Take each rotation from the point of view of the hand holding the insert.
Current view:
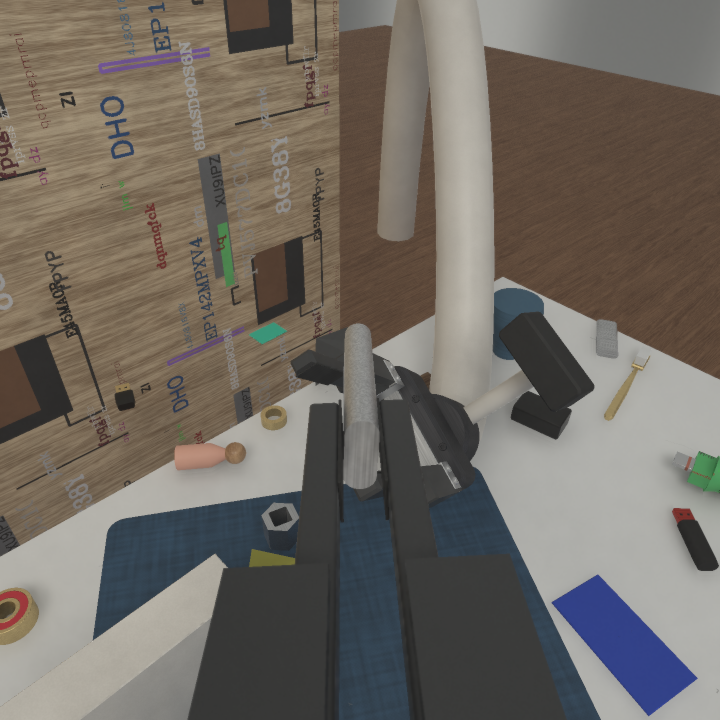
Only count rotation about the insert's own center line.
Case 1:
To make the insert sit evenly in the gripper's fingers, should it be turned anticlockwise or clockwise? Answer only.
Anticlockwise
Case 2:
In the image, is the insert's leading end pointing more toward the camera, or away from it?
Away
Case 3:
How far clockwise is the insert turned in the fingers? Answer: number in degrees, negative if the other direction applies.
4.9
